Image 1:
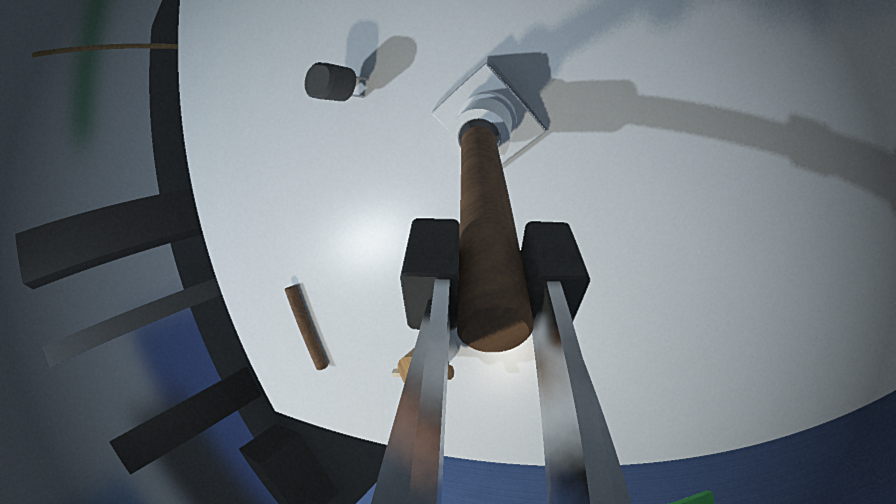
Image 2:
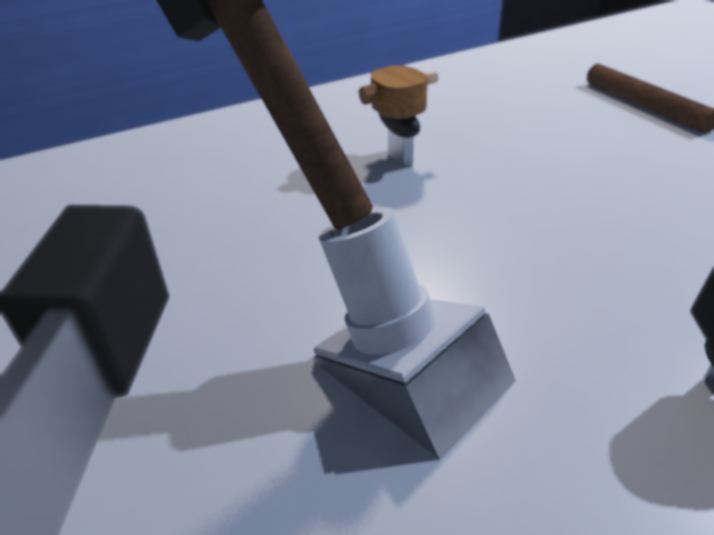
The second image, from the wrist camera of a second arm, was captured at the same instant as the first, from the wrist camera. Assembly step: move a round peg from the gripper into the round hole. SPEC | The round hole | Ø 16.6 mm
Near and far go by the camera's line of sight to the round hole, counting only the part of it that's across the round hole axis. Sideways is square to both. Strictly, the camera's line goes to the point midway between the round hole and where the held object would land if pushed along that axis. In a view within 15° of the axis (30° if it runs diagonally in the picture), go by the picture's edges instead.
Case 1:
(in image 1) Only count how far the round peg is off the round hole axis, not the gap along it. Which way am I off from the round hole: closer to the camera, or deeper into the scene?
Deeper into the scene.

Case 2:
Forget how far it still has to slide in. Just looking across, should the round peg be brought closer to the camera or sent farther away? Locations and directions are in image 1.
closer

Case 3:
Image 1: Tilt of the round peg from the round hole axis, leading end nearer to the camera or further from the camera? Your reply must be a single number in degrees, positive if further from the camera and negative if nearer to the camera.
-1

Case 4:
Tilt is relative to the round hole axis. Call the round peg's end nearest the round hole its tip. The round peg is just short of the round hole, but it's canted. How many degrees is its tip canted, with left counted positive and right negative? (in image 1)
+11°

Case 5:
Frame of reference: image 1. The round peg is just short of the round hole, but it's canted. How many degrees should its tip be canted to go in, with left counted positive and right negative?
-11°
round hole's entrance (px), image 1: (479, 138)
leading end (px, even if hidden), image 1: (478, 141)
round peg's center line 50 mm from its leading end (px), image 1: (485, 210)
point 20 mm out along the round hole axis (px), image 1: (472, 154)
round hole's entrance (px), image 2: (355, 224)
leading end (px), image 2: (354, 219)
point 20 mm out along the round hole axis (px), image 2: (333, 162)
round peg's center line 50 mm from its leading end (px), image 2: (270, 67)
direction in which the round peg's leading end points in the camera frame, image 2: [0.48, 0.85, 0.23]
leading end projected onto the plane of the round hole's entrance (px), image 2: (356, 223)
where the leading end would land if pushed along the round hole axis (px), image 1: (479, 140)
